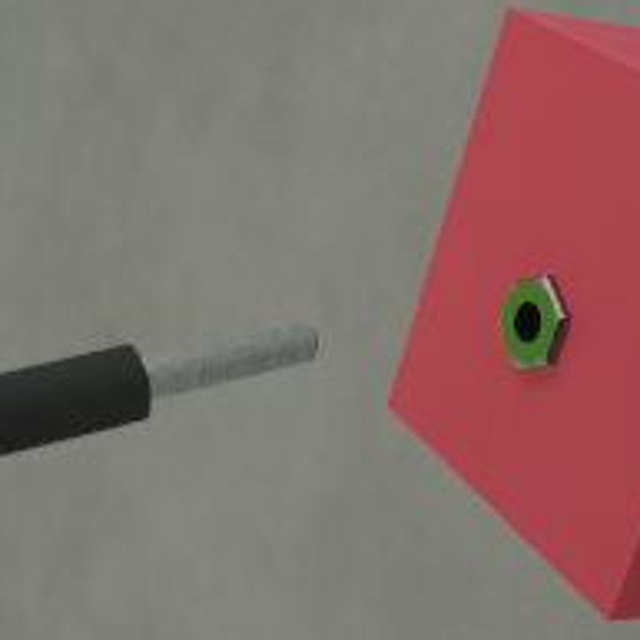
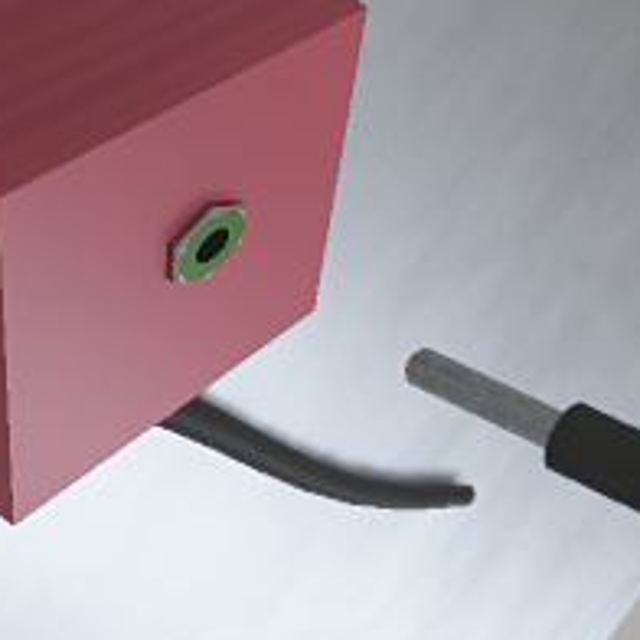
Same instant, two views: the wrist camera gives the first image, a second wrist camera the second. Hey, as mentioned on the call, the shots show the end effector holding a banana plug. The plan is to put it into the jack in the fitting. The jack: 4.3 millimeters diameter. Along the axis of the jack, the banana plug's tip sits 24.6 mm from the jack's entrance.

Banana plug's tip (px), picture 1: (312, 339)
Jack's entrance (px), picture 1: (527, 322)
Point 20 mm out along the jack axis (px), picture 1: (363, 316)
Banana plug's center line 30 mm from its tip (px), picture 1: (9, 412)
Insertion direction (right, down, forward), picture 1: [0.88, 0.03, 0.47]
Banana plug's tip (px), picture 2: (414, 363)
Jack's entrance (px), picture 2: (212, 245)
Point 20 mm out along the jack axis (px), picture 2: (370, 357)
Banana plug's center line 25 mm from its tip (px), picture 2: (627, 465)
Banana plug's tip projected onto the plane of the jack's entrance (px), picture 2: (217, 224)
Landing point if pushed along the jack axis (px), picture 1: (517, 344)
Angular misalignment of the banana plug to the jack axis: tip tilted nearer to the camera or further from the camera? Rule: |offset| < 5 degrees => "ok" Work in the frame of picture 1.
Nearer
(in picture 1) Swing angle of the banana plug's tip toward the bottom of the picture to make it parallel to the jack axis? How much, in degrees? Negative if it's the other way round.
14
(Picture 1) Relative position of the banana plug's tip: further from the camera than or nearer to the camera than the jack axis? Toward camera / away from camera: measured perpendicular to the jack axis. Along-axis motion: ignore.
Further
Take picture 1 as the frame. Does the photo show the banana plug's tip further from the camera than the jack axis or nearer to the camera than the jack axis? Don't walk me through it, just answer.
Further
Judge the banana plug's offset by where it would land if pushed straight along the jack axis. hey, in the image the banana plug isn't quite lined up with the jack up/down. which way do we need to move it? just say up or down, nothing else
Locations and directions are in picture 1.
up
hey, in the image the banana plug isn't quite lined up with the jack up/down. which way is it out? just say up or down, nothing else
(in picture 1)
down
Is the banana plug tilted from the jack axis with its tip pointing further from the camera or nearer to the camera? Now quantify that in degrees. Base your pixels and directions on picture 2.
Further, 13 degrees
